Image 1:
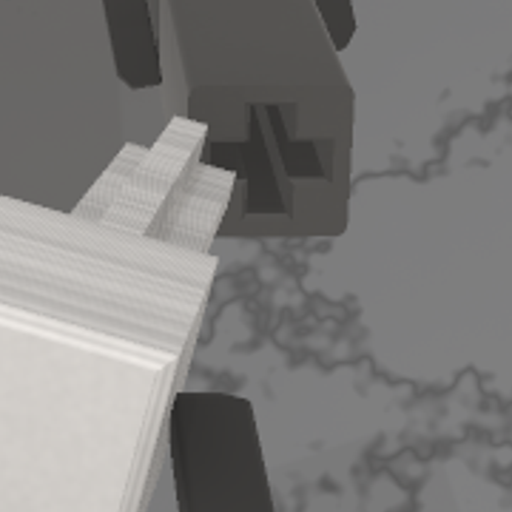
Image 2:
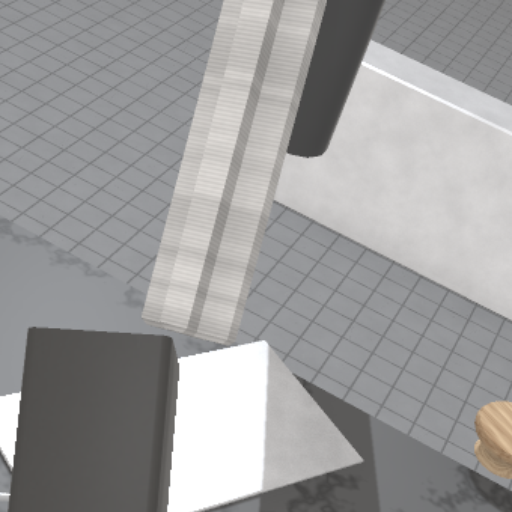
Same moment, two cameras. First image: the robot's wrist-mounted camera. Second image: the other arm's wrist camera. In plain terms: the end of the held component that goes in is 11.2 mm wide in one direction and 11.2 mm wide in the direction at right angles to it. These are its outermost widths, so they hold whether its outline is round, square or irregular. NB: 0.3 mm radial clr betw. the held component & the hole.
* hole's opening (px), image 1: (269, 162)
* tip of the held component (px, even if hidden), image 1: (178, 172)
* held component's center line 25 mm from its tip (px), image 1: (145, 226)
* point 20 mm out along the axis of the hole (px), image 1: (295, 250)
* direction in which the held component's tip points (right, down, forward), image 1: [0.13, -0.11, 0.99]
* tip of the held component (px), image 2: (186, 334)
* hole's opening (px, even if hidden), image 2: (107, 349)
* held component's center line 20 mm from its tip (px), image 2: (229, 172)
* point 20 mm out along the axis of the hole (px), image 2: (122, 193)
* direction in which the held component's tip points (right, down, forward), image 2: [-0.25, 0.96, 0.08]
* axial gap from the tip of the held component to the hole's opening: 2 mm
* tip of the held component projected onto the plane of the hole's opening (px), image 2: (185, 354)
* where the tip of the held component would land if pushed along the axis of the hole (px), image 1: (176, 162)

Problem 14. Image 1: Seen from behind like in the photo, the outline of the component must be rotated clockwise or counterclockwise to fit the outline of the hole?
counterclockwise

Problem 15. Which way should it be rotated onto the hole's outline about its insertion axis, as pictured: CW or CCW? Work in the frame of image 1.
CCW

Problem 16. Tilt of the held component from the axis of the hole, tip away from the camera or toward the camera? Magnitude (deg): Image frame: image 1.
16 deg away

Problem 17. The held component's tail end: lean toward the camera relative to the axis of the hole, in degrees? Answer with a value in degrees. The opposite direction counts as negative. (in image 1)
16

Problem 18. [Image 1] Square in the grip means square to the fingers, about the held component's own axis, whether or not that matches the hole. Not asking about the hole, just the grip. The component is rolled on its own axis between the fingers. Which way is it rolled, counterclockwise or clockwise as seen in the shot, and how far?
Clockwise, 15°

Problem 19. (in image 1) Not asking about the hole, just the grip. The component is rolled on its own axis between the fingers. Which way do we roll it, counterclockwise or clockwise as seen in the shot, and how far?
Counterclockwise, 15°

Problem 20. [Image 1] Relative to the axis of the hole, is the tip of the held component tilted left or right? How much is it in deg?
7 deg right

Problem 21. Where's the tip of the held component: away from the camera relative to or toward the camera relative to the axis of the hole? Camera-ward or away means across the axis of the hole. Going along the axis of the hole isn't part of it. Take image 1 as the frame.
toward

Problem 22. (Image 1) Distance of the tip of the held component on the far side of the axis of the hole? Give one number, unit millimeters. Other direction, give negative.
-2

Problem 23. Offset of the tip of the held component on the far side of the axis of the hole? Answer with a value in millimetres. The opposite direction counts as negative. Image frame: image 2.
-1

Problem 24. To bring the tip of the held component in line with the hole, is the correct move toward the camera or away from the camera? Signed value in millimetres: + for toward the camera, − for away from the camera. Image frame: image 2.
-1
